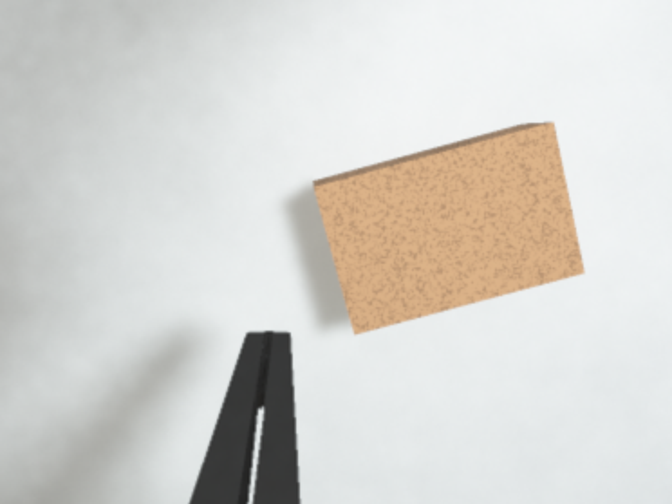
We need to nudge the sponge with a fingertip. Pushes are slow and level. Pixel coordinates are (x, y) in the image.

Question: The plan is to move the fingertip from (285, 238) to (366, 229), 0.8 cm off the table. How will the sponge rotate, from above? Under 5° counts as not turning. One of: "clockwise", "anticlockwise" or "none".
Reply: none
